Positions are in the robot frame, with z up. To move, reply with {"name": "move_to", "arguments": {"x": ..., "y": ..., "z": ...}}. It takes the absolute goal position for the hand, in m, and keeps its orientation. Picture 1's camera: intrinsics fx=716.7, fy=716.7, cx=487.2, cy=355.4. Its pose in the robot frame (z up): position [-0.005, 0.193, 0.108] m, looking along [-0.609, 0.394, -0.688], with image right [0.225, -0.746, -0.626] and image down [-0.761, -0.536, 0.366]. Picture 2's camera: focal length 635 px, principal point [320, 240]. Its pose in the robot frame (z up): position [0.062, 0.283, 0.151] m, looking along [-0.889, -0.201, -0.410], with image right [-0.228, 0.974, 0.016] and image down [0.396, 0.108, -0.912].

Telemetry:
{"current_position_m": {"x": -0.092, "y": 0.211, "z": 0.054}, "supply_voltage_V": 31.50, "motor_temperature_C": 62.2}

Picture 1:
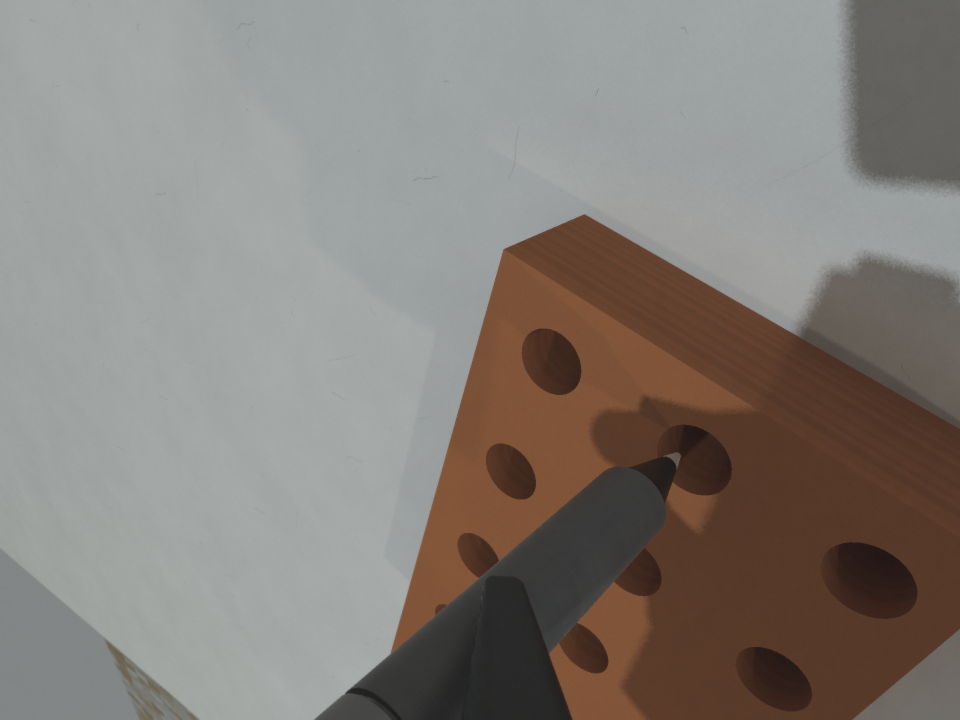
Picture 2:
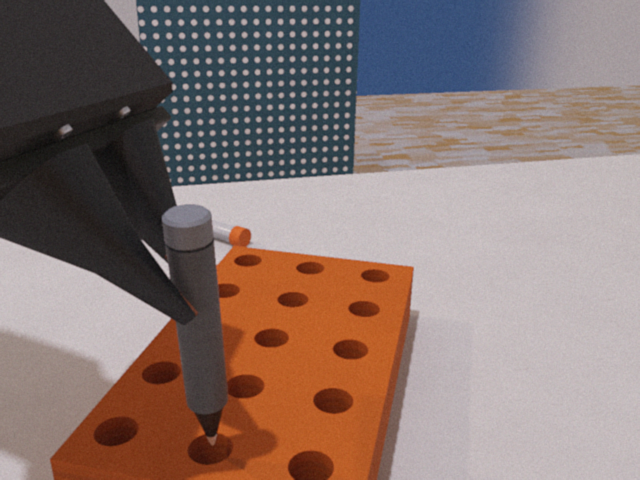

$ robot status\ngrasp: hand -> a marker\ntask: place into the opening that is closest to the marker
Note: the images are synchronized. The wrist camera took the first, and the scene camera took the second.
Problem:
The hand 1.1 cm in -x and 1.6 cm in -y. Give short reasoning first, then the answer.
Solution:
Now at {"x": -0.092, "y": 0.211, "z": 0.054}
Move by {"x": -0.011, "y": -0.016, "z": 0.000}
x: -0.092 - 0.011 = -0.103
y: 0.211 - 0.016 = 0.195
z: 0.054 + 0.000 = 0.054
Answer: {"name": "move_to", "arguments": {"x": -0.103, "y": 0.195, "z": 0.054}}

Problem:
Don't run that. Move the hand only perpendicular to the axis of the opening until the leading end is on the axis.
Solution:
{"name": "move_to", "arguments": {"x": -0.095, "y": 0.209, "z": 0.054}}
